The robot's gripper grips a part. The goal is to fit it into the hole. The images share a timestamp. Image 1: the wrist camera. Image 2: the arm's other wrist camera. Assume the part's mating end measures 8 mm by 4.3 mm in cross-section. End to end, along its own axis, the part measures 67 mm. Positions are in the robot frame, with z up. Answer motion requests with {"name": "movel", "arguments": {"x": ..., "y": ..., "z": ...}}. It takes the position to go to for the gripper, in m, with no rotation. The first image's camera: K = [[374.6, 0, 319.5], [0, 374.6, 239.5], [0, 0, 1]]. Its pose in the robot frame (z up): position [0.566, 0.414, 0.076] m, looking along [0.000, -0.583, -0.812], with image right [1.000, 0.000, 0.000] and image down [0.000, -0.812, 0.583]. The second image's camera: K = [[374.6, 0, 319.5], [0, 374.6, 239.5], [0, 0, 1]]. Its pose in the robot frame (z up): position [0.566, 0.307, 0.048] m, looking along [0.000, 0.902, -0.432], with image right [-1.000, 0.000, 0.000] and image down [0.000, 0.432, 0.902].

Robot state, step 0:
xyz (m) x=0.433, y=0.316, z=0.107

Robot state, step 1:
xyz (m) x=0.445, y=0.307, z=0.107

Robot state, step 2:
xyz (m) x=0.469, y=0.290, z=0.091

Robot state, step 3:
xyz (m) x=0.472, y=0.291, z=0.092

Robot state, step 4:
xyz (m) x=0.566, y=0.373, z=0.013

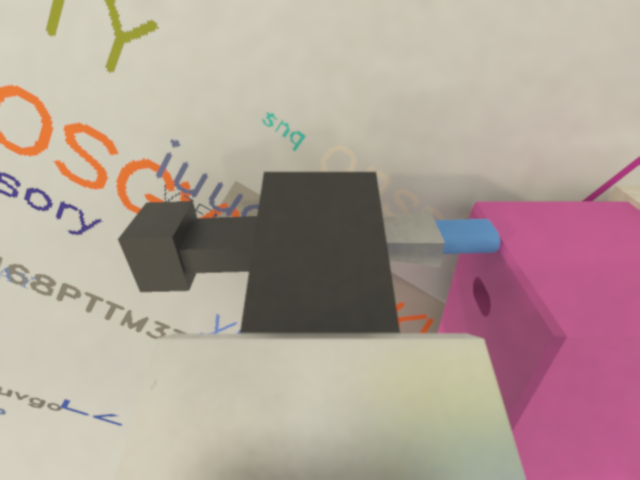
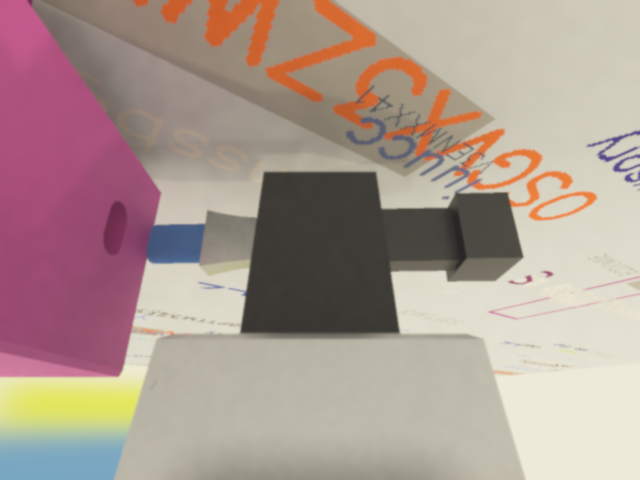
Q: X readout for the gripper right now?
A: 0.566
